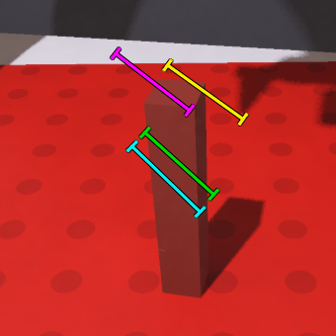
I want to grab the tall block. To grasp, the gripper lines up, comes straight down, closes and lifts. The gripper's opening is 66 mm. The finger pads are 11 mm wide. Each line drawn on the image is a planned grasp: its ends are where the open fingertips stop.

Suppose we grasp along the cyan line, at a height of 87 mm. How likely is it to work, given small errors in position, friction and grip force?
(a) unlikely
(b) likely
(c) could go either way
a
